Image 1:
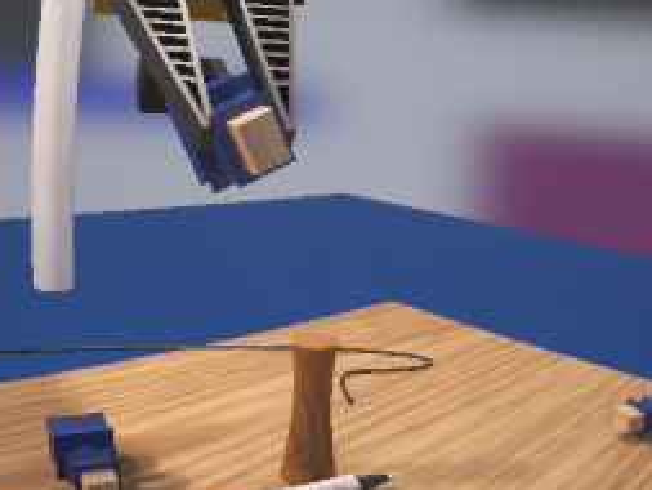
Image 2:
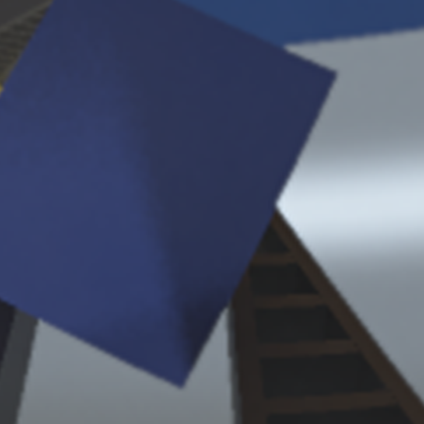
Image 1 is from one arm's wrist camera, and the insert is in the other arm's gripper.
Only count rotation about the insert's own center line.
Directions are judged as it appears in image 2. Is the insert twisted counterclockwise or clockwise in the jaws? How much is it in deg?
clockwise, 27°

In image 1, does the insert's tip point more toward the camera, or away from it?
toward

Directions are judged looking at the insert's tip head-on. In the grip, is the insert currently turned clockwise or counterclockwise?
counterclockwise

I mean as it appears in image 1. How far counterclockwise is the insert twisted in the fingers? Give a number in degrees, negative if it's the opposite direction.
27
